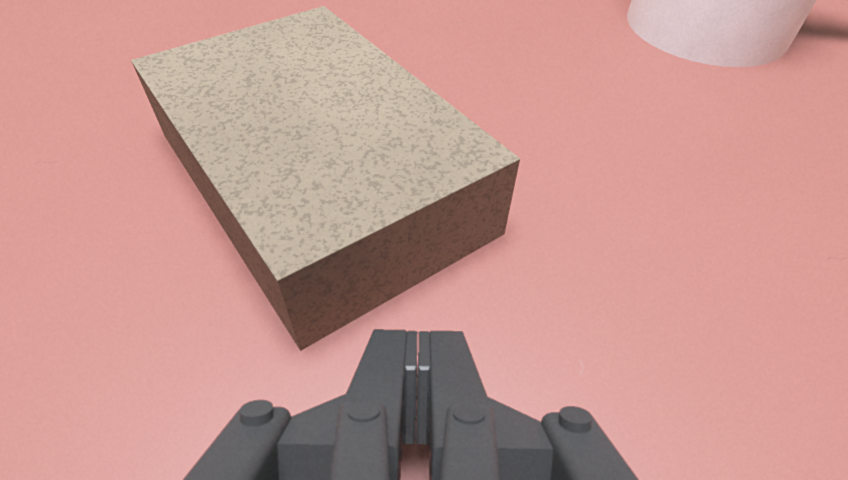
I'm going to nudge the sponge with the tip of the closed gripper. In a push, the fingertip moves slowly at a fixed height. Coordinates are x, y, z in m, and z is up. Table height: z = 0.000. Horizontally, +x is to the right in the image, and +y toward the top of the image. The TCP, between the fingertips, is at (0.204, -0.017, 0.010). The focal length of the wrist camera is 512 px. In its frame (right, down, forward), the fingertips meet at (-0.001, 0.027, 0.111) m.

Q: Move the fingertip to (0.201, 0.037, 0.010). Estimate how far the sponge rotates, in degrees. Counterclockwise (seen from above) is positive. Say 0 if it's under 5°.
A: 14

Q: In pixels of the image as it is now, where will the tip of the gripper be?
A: (409, 192)

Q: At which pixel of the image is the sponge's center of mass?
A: (314, 145)

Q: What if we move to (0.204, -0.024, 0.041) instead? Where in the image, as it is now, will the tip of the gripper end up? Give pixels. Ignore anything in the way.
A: (419, 315)
